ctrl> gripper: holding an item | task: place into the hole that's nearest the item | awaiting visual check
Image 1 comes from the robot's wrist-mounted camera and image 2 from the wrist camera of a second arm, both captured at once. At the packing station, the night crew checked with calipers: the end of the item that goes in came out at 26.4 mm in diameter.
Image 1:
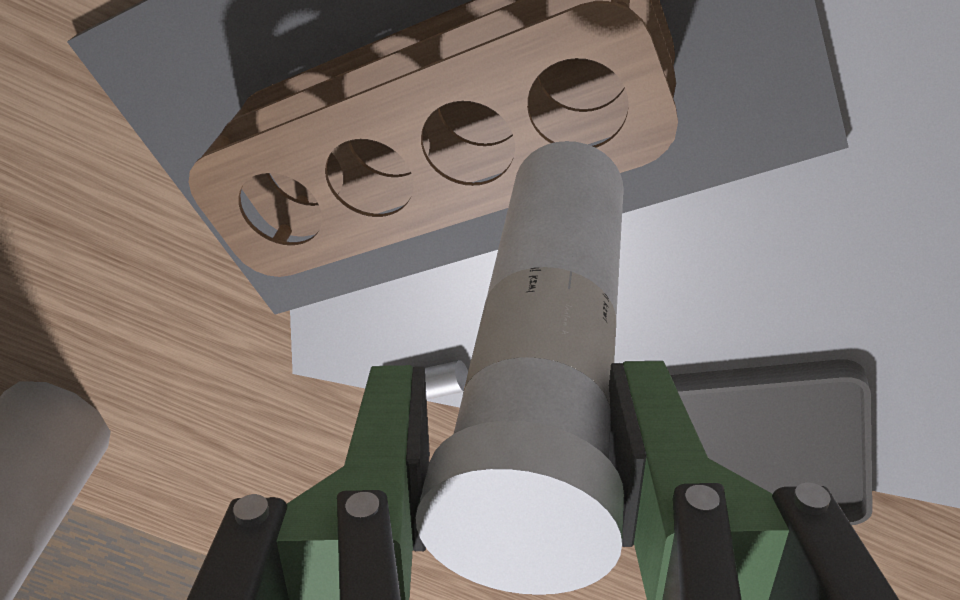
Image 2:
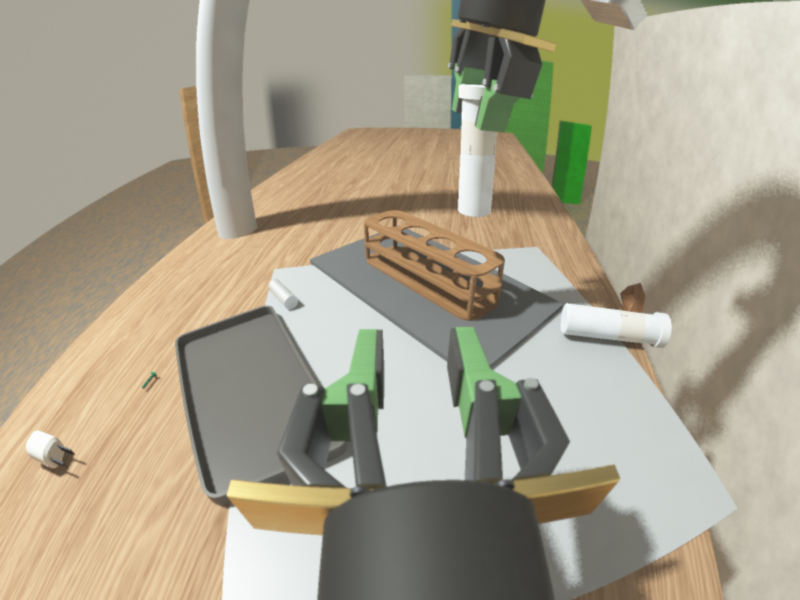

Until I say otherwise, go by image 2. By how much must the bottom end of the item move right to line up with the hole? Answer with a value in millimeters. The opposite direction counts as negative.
0
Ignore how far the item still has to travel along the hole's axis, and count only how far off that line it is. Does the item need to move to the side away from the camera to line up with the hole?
Yes
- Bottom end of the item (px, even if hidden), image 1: (568, 187)
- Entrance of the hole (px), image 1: (577, 106)
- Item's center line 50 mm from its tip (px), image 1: (548, 320)
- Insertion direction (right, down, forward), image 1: [0.16, -0.63, 0.76]
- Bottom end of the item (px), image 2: (474, 211)
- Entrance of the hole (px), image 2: (470, 257)
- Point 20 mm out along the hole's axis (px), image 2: (472, 236)
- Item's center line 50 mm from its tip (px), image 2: (478, 151)
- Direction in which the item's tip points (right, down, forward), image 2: [0.02, 0.82, 0.57]
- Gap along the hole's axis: 43 mm
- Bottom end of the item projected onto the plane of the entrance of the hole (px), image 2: (470, 257)
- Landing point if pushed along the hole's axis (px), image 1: (580, 107)
